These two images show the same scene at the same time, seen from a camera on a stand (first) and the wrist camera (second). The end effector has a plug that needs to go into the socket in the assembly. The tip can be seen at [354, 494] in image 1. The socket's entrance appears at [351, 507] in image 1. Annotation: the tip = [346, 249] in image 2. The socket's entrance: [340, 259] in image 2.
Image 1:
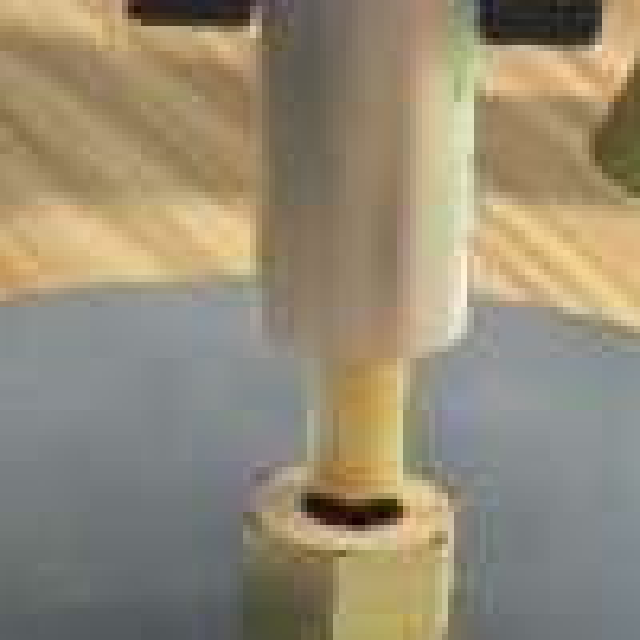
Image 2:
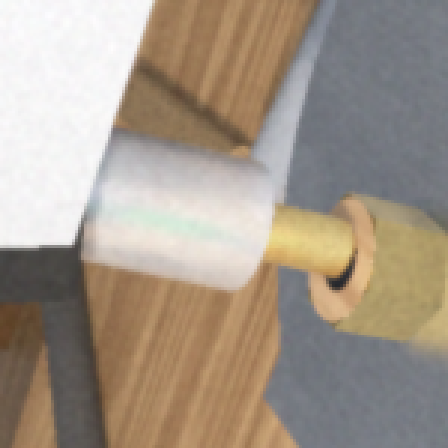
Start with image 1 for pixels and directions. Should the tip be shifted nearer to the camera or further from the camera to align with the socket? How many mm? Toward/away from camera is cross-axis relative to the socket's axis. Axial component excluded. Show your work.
Image 1: tip at [354, 494], socket at [351, 507]
Image 2: tip at [346, 249], socket at [340, 259]
Let g be the gap along the axis, d the offset away from image 1's camera, and s the offset to the right in image 1
s ≈ 0.1 mm
In image 1 it looks 0.8 mm out along the axis: 0.91 g + 0.42 d = 0.8
In image 2 it looks -0.3 mm out along the axis: 0.87 g - 0.34 d - 0.36 s = -0.3
Solving: g = 0.2 mm, d = 1.4 mm
So: nearer, 1.4 mm

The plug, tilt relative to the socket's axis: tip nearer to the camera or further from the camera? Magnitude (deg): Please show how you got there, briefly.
If it were straight, the plug would be seen about 65° from end-on
It's seen about 65° from end-on
Its back end leans 65 - 65 = 0°
So: 0 deg
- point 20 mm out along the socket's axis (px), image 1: [373, 184]
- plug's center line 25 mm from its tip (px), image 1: [365, 87]
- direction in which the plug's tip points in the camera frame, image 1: [-0.03, 0.88, 0.47]
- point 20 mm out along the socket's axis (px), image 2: [149, 220]
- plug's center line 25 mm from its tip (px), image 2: [99, 193]
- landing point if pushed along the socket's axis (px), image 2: [348, 250]
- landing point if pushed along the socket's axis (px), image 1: [353, 497]
